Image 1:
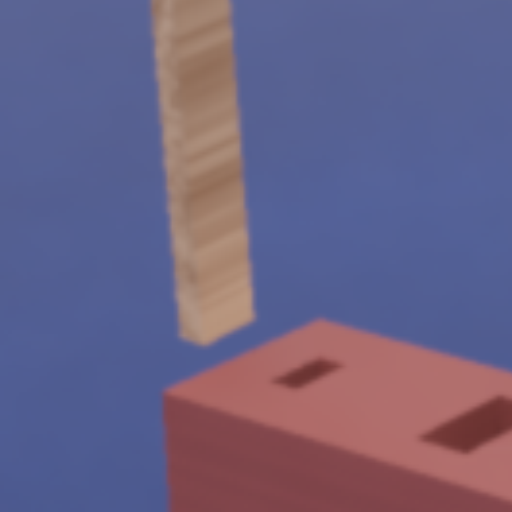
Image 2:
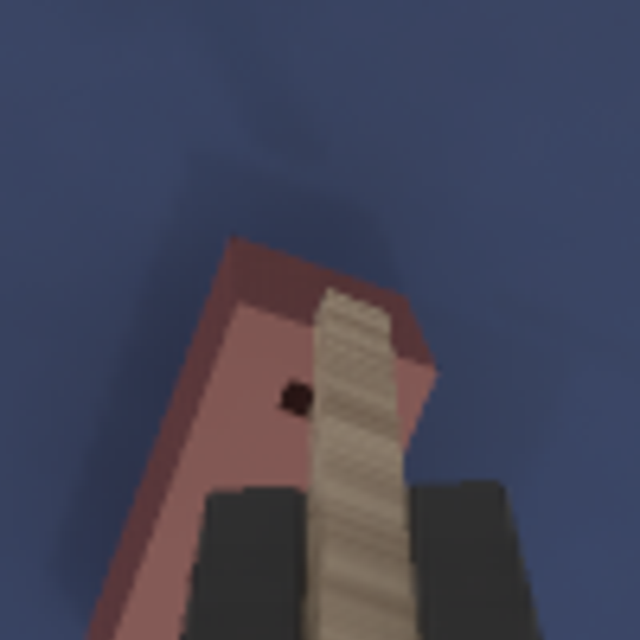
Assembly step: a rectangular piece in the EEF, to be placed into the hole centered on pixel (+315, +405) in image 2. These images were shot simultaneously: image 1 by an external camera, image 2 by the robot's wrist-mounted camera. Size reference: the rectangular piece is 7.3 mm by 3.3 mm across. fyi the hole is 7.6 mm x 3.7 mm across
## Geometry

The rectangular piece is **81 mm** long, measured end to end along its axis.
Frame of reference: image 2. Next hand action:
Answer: Tilt the rectangular piece's rear end 5° right, pivoting on its tip. Shift the rectangular piece 6.5 mm left and 9.9 mm farther from the camera. Then guide it straight in.

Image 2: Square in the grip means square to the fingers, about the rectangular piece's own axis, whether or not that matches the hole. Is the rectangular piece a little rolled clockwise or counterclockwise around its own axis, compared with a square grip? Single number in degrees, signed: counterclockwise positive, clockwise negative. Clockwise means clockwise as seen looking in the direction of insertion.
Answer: -24

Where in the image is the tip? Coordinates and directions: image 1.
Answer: (217, 328)

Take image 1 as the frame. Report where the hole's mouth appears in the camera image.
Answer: (307, 372)

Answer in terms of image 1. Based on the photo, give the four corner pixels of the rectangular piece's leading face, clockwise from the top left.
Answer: (180, 337), (230, 311), (253, 319), (203, 345)

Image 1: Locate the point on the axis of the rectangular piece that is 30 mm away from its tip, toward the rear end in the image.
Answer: (194, 50)

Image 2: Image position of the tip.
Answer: (352, 314)

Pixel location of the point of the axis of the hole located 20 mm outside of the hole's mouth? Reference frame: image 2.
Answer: (329, 470)

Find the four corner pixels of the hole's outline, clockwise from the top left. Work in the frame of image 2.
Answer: (289, 380), (352, 401), (341, 429), (278, 409)

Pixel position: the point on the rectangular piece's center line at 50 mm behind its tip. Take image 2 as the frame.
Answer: (357, 494)

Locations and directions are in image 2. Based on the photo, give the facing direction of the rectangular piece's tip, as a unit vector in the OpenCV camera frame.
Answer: [-0.06, -0.37, 0.93]

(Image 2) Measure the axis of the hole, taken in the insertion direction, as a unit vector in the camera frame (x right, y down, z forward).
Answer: [-0.14, -0.36, 0.92]

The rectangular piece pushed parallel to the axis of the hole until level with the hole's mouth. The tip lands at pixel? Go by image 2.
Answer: (350, 309)

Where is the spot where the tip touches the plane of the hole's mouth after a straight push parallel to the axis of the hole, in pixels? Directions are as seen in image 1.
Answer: (218, 347)

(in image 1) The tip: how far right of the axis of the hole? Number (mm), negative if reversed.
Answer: -8.8

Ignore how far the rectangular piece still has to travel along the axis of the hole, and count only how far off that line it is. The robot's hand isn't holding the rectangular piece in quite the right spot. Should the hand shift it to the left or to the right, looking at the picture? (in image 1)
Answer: It should shift it to the right.

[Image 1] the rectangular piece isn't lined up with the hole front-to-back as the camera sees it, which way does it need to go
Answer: forward, toward the camera

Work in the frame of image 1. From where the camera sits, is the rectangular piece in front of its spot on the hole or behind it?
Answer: behind
